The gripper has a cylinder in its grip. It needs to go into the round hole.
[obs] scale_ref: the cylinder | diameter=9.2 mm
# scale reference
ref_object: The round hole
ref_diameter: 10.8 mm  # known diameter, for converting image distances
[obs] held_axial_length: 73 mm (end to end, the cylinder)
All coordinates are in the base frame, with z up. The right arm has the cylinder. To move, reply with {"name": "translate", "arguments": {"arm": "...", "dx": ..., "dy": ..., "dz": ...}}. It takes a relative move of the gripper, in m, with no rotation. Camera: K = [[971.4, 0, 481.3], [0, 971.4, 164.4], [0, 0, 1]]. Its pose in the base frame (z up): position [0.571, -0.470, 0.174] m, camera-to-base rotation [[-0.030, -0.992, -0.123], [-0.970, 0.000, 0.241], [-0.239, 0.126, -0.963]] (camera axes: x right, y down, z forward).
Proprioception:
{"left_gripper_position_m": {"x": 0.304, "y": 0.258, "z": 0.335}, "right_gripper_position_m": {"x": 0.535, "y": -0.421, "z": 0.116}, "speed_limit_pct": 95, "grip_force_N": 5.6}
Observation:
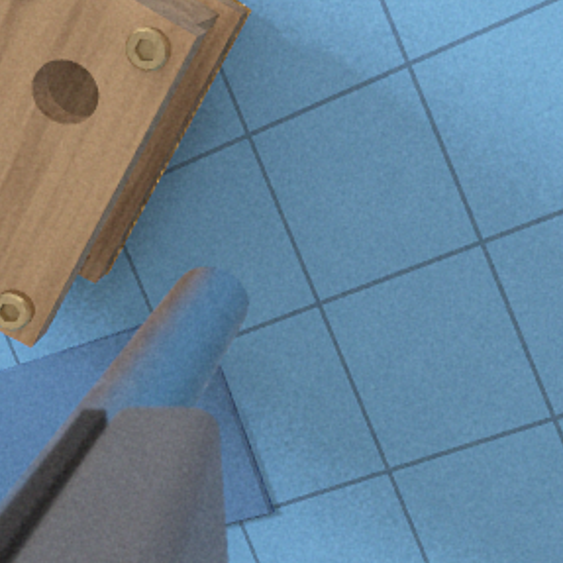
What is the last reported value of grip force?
5.6 N
